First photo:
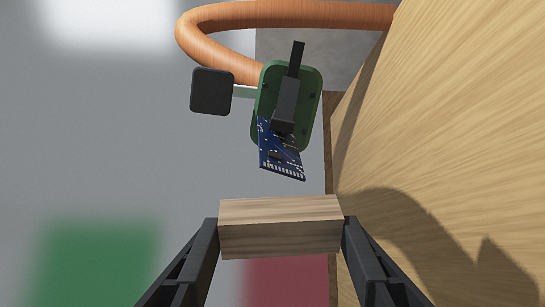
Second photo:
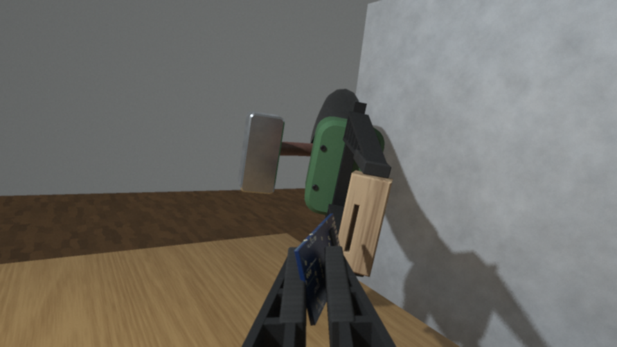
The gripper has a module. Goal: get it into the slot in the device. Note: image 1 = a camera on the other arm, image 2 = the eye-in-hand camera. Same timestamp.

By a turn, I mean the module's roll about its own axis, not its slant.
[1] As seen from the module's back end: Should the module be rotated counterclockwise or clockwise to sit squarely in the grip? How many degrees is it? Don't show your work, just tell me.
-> clockwise, 11°
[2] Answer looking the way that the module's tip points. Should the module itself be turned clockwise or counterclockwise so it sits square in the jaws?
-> clockwise
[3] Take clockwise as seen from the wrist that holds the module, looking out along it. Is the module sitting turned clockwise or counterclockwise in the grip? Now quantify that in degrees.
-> counterclockwise, 11°
